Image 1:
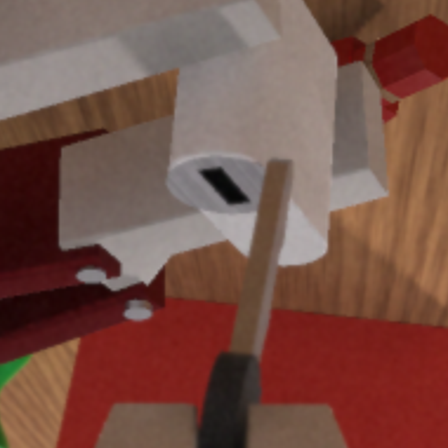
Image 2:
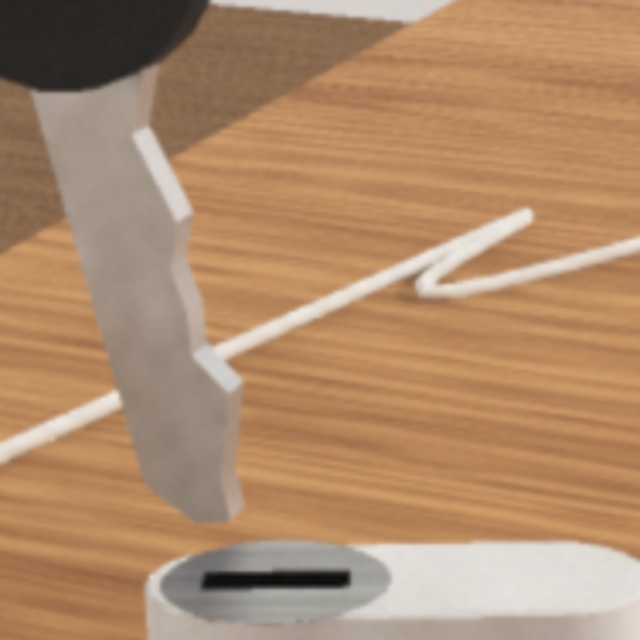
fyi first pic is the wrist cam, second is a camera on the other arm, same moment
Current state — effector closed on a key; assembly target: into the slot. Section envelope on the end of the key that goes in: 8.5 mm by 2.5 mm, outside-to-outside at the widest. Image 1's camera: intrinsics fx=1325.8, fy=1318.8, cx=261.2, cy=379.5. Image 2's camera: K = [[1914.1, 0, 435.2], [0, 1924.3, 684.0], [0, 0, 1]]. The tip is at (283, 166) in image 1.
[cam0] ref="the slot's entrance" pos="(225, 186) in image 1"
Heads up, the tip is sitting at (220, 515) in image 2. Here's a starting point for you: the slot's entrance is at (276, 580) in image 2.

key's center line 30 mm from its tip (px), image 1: (241, 382)
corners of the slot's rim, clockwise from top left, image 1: (196, 170), (221, 166), (252, 201), (228, 205)
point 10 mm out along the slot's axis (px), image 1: (218, 259)
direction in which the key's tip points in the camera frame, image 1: [0.16, -0.85, 0.50]
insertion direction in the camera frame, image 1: [0.07, -0.94, 0.35]
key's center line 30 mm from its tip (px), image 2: (94, 55)
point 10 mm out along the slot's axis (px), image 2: (268, 425)
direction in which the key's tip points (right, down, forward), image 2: [0.21, 0.89, 0.41]
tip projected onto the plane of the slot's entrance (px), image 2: (221, 530)
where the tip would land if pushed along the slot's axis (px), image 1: (283, 158)

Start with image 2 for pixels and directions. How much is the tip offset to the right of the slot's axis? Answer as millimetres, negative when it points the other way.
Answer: -3.3

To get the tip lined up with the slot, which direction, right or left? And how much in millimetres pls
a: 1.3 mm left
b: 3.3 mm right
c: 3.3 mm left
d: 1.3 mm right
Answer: b

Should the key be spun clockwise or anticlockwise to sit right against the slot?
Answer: anticlockwise

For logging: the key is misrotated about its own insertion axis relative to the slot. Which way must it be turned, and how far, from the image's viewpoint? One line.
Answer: counterclockwise 19 degrees

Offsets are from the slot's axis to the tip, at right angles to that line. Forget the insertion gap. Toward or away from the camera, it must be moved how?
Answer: Toward the camera

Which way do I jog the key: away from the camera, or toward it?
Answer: toward

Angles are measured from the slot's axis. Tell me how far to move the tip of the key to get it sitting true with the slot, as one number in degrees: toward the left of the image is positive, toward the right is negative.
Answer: 11°

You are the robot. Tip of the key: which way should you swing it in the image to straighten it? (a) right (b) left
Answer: b

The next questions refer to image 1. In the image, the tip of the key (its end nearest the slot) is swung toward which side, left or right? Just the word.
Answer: right
